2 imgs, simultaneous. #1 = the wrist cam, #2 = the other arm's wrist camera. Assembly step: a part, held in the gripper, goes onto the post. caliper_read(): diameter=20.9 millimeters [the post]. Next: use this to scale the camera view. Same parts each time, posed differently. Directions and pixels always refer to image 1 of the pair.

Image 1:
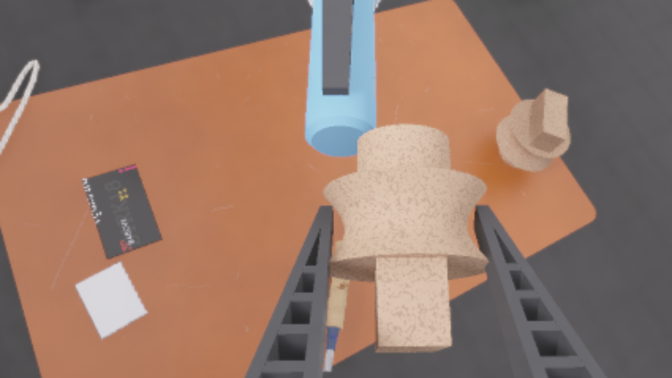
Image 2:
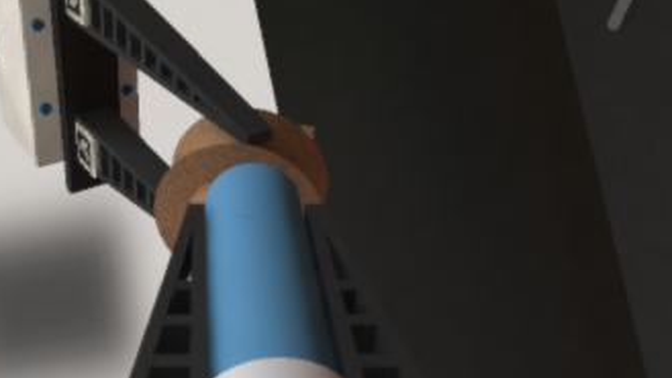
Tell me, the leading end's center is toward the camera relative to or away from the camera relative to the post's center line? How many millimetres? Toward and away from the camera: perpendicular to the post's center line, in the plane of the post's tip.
Toward, 4.6 mm
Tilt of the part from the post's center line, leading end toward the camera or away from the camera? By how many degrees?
Toward, 10.8°
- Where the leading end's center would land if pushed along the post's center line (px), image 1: (402, 132)
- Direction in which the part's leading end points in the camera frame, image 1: [-0.02, -0.91, 0.42]
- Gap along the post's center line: 3.2 mm

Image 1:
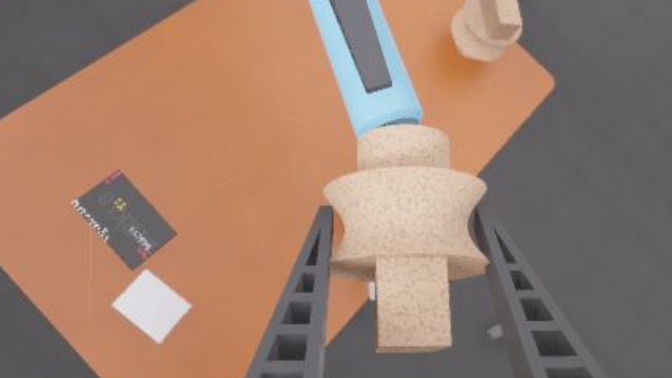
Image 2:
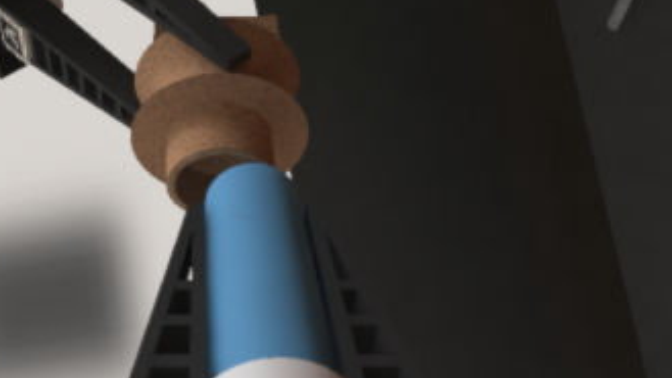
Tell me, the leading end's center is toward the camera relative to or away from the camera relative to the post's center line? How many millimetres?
Toward, 6.5 mm
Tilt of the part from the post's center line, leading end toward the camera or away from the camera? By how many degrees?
Away, 4.2°
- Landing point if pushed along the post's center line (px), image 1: (395, 121)
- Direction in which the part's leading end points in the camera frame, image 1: [-0.02, -0.91, 0.42]
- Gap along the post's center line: 6.4 mm
